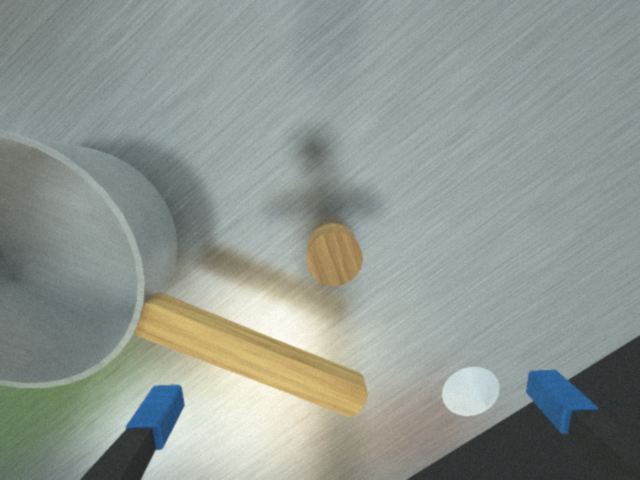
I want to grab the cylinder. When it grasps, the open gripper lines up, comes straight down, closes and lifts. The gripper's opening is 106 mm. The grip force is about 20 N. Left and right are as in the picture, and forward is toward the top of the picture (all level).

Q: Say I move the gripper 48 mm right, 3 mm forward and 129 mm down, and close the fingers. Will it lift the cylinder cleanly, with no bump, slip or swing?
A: No.
